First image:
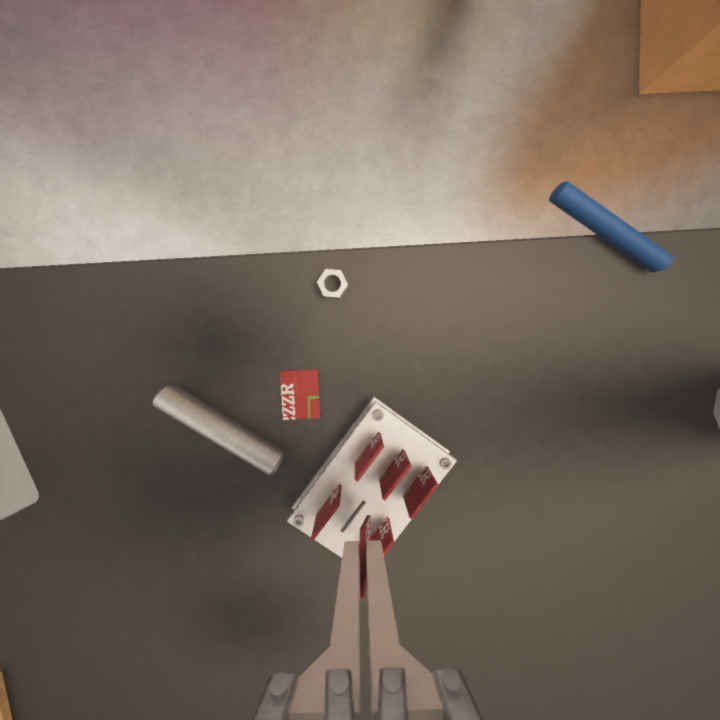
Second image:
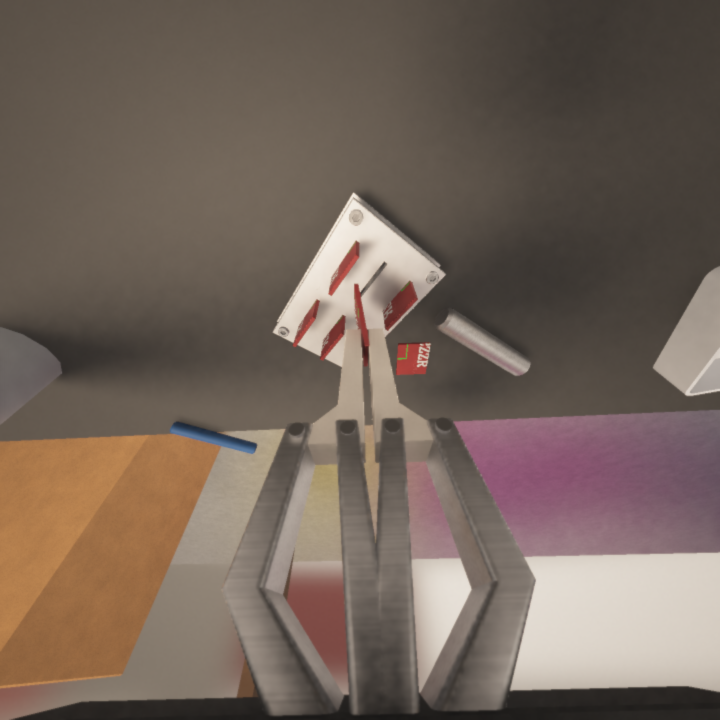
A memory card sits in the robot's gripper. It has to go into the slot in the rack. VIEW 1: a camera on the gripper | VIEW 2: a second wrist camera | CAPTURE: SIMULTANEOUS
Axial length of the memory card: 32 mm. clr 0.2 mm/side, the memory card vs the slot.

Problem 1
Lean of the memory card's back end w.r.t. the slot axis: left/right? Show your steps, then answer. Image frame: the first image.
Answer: Leading end at [368, 540]
30 mm back along its center line: [362, 560]
If it were straight, that would be at [372, 595]
The difference has a component of 9.2 px left
At about 2.34 px/mm, that's 9.2 / 2.34 = 3.9 mm
Its back end leans asin(3.9 / 30) = 7° that way, so its leading end points right
Answer: Left
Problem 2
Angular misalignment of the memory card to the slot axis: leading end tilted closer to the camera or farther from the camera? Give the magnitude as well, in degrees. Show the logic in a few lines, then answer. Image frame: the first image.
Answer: Leading end at [368, 540]
30 mm back along its center line: [362, 560]
If it were straight, that would be at [372, 595]
The difference has a component of 28.5 px closer to the camera
At about 2.18 px/mm, that's 28.5 / 2.18 = 13.1 mm
Its back end leans asin(13.1 / 30) = 26° that way, so its leading end points farther from the camera
Answer: Farther, 26°
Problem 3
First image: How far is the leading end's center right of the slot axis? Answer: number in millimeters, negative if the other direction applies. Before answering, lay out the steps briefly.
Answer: Leading end at [368, 540], slot at [353, 516]
Gap along the axis ≈ 19.9 mm
Pushed straight in, it lands at [367, 515]
Its miss has a component of 14.1 px right
Scale that way ≈ 1.62 px/mm
Offset = 14.1 / 1.62 = 8.7 mm
Answer: 8.7
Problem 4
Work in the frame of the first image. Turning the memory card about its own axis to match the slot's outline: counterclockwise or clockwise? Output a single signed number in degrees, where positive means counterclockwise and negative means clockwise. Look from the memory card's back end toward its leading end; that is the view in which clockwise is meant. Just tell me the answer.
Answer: -37
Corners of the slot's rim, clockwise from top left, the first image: [363, 500], [366, 502], [343, 533], [339, 530]
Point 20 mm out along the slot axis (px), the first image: [352, 541]
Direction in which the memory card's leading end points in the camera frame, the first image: [0.13, 0.36, 0.92]
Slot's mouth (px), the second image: [372, 280]
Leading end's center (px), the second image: [356, 298]
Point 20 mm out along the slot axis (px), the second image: [373, 297]
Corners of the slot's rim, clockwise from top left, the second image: [384, 261], [387, 263], [361, 297], [357, 295]
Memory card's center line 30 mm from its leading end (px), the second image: [365, 353]
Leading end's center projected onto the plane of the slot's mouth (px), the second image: [356, 281]
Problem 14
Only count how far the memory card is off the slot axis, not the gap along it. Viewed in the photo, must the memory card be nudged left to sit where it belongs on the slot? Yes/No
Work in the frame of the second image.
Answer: No
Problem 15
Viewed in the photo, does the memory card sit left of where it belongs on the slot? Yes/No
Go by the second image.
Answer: Yes
